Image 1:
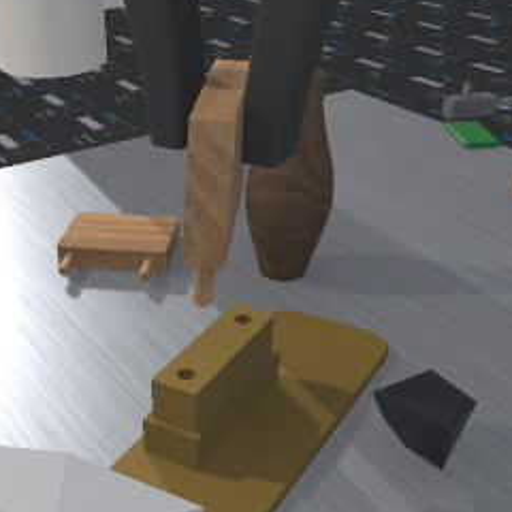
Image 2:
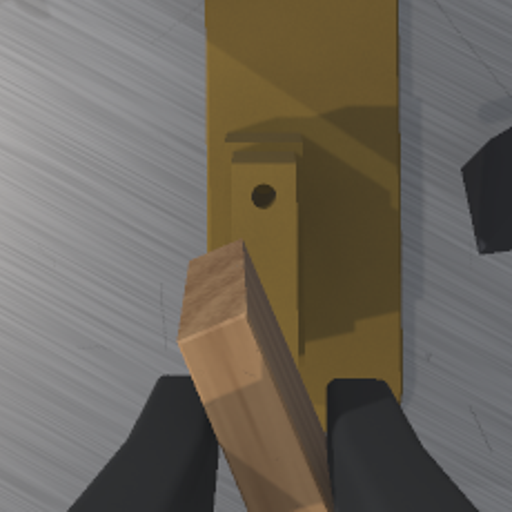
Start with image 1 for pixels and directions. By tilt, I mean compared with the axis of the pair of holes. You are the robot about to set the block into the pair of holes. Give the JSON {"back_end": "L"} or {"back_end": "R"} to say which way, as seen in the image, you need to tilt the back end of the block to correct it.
{"back_end": "L"}

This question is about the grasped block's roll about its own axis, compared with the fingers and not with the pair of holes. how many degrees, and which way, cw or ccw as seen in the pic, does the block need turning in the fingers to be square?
23° cw

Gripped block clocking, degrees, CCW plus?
+23°

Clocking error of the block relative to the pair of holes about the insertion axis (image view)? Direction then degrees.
CCW 23 deg

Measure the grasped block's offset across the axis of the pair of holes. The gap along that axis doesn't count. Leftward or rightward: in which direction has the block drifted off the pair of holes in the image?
Leftward

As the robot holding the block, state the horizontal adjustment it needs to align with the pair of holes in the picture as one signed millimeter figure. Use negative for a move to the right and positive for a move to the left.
-1.8 mm

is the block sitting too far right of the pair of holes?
no

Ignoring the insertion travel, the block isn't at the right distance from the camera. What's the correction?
Move it farther from the camera.
